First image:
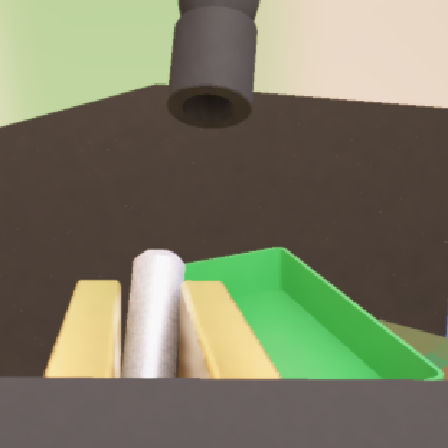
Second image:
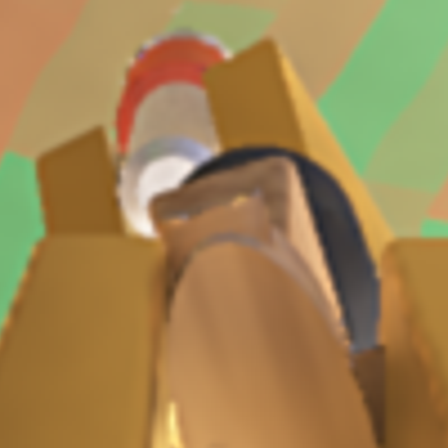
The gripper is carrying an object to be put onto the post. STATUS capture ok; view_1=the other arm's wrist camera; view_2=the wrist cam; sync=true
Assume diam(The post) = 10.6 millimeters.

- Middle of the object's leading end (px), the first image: (208, 108)
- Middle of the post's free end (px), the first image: (160, 255)
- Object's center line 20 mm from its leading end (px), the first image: (216, 24)
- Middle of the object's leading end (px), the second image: (259, 247)
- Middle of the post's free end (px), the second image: (172, 192)
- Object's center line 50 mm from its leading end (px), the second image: (270, 370)
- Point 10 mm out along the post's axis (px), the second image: (171, 208)
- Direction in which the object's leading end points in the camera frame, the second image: [0.00, -0.24, 0.97]
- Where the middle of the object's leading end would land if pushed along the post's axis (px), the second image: (254, 192)
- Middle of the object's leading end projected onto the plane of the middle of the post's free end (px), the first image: (195, 252)
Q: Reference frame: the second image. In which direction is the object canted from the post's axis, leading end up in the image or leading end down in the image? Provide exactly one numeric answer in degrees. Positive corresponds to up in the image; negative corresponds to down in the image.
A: 0
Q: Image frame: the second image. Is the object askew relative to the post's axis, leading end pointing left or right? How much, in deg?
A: 0°
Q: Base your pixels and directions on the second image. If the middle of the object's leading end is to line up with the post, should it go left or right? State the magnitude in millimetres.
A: Left, 8 mm
